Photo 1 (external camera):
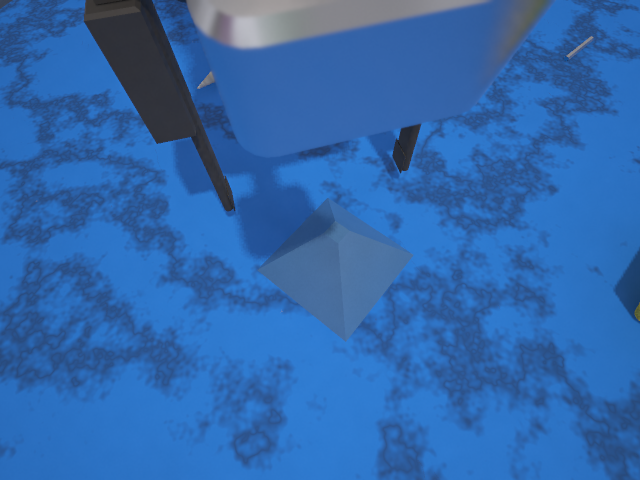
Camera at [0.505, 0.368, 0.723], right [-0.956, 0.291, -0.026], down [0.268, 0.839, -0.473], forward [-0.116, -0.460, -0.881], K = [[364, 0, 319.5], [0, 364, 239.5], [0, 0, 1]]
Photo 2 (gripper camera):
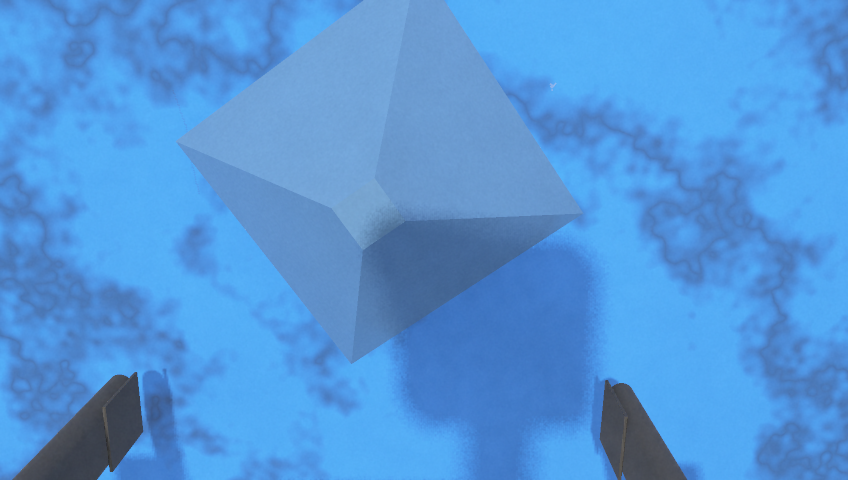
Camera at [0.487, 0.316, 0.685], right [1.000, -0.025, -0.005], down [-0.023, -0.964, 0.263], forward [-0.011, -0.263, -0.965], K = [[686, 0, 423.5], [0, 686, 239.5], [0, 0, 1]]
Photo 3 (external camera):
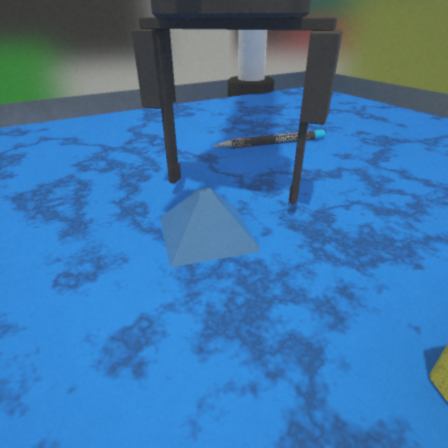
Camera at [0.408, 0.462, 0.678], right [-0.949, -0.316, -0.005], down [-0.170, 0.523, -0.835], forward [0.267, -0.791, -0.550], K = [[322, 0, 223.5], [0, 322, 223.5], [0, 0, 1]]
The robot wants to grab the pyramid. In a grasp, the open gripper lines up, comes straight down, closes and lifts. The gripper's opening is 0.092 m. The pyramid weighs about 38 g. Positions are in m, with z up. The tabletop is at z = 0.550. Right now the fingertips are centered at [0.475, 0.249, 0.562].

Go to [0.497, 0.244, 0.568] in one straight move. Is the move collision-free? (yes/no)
yes
